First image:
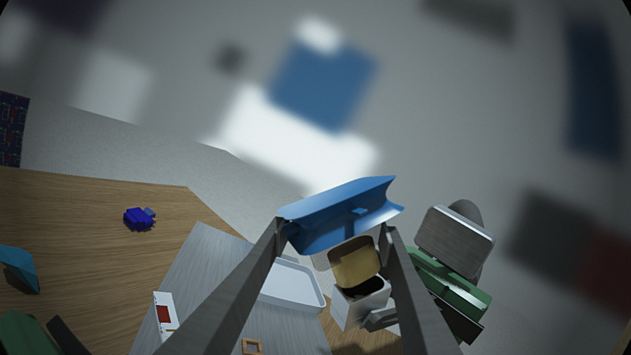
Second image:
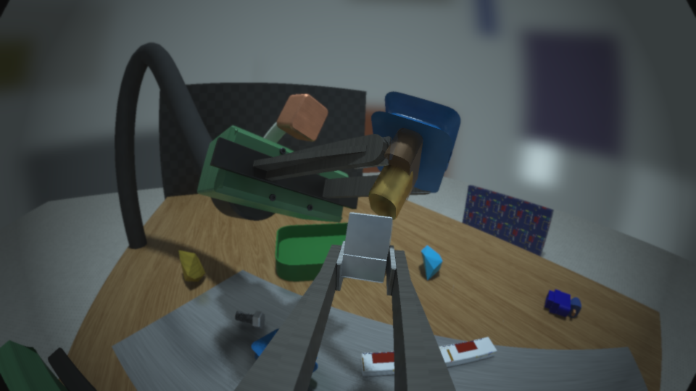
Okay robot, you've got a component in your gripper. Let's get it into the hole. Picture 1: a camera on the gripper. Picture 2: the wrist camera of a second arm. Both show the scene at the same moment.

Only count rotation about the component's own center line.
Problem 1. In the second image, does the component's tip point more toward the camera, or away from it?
toward

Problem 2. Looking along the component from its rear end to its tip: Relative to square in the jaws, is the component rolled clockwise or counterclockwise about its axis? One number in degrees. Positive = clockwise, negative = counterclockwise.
-26

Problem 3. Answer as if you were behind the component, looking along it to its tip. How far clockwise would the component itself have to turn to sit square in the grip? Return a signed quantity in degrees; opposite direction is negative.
26
